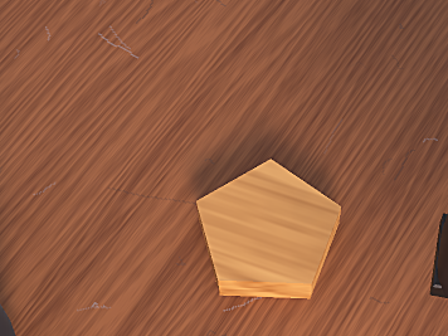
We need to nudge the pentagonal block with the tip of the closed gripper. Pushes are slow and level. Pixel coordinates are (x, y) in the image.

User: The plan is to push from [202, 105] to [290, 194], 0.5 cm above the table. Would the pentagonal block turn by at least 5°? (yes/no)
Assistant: yes
